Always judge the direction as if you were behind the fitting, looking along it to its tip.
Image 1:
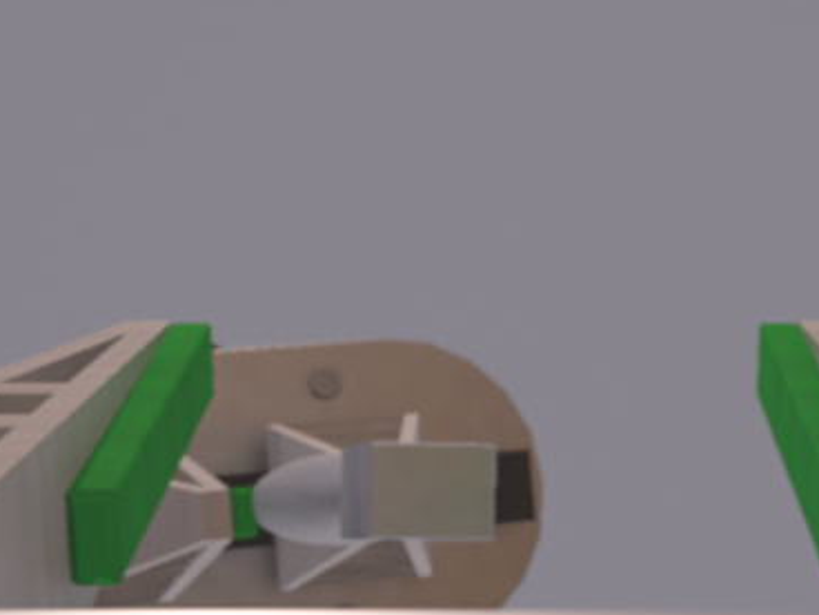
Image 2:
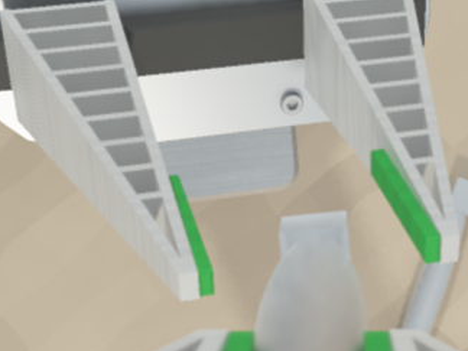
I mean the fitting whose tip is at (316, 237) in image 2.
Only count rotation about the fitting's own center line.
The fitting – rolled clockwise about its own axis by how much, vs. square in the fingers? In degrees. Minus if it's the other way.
-6

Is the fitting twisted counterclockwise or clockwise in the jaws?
counterclockwise

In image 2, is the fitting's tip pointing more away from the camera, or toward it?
away
